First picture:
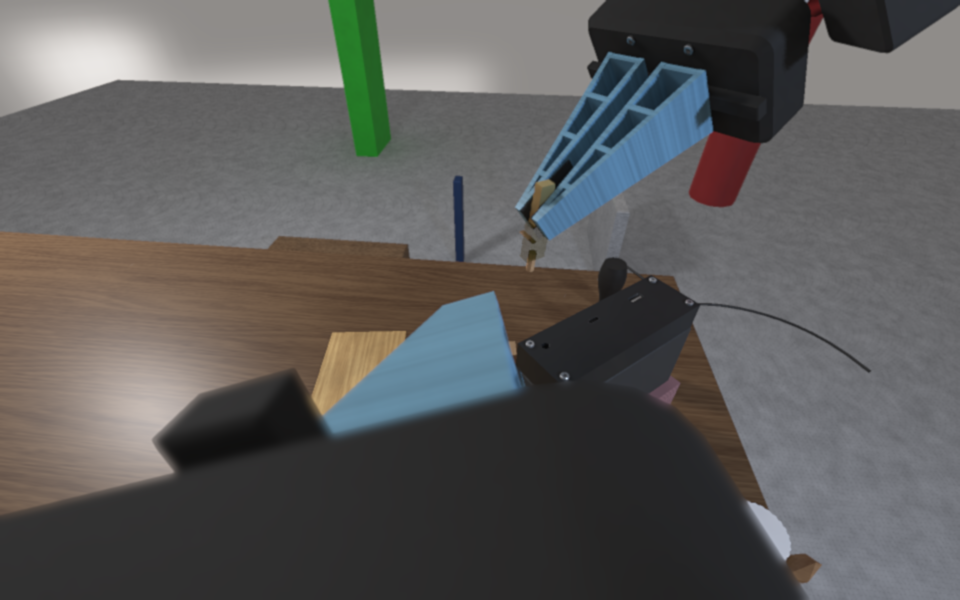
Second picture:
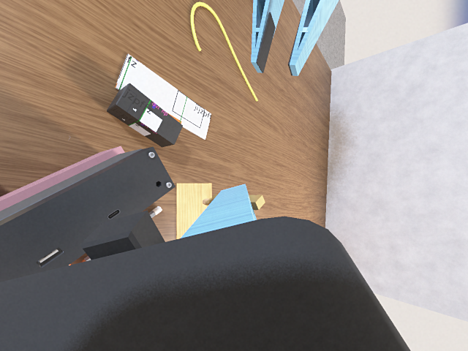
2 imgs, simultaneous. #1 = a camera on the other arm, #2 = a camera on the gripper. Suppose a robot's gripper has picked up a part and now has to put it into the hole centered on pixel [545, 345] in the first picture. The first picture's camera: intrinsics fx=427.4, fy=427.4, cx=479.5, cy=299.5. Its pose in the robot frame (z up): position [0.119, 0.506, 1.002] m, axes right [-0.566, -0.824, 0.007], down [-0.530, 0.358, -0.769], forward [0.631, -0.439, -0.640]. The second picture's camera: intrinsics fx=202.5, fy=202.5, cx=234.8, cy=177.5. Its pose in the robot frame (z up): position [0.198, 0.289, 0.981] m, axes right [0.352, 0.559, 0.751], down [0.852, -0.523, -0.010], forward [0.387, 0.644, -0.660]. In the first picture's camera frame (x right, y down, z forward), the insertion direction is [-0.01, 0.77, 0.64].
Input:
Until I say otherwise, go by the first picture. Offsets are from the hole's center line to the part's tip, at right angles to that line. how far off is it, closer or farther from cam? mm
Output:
farther, 10.5 mm
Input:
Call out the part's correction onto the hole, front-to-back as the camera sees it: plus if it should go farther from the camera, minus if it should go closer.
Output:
-10.5 mm
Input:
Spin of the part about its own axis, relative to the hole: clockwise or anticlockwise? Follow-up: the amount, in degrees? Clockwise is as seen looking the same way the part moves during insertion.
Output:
Hard to tell from this view: somewhere between 36° clockwise and 6° anticlockwise. A closer look or another angle would help.
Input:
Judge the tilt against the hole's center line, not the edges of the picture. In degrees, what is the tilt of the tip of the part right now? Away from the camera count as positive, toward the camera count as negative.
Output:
+3°
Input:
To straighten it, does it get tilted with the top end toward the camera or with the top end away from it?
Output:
Top away
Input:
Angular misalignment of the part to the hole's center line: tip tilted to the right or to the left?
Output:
left
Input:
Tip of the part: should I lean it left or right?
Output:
Right.
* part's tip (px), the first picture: (529, 269)
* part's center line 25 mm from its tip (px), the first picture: (536, 233)
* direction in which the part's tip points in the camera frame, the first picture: [-0.06, 0.72, 0.69]
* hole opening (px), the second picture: (158, 184)
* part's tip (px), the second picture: (204, 201)
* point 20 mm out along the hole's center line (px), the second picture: (170, 184)
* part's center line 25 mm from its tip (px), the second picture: (226, 202)
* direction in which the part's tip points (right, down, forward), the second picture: [-0.71, 0.08, 0.70]
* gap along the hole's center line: 48.9 mm
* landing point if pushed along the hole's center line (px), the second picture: (170, 198)
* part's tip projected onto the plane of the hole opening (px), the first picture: (523, 331)
